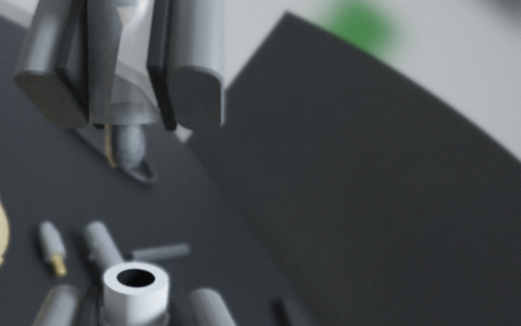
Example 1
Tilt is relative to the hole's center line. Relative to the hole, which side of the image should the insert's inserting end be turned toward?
Left

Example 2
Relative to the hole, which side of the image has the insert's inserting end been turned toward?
Right

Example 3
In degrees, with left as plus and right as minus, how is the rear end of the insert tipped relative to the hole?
+3°

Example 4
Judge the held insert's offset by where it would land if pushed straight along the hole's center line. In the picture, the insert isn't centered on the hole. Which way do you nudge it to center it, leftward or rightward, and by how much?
Rightward, 2.8 mm

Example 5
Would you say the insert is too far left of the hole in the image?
Yes

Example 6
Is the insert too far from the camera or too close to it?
Too far from the camera, by 2.5 mm.

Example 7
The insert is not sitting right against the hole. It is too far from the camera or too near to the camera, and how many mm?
Too far from the camera, by 2.5 mm.

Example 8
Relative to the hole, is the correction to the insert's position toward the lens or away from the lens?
Toward the lens
